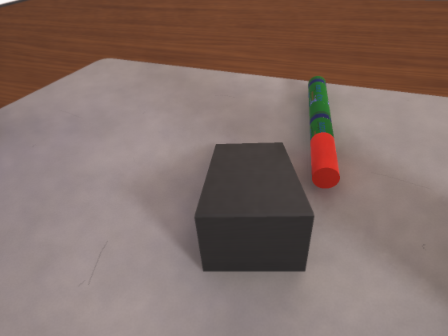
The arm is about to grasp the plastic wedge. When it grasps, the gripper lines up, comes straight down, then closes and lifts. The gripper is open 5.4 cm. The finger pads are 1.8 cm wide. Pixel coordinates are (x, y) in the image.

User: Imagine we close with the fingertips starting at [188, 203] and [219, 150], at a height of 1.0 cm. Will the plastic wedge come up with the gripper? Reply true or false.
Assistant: false
